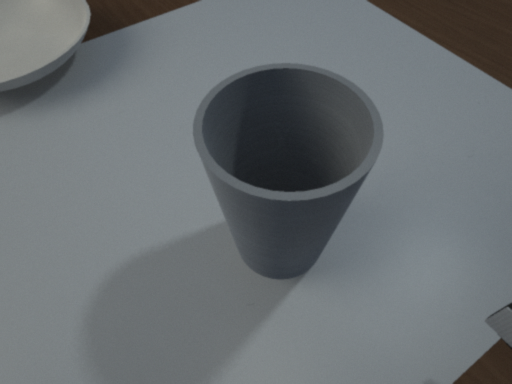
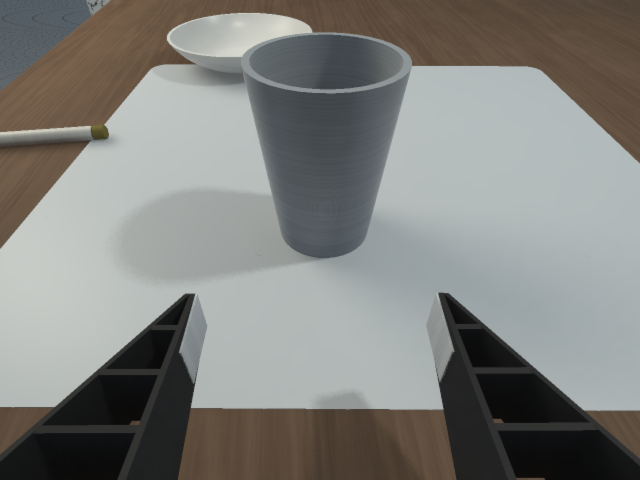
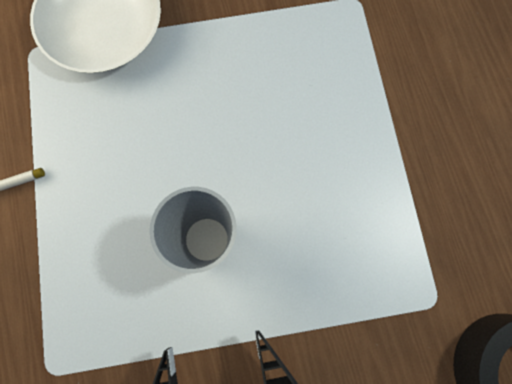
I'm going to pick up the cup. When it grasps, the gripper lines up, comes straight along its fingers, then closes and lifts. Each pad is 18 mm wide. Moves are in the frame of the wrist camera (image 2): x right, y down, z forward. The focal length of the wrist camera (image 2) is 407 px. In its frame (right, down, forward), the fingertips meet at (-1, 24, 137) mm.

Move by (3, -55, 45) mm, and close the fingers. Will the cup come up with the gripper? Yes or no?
No
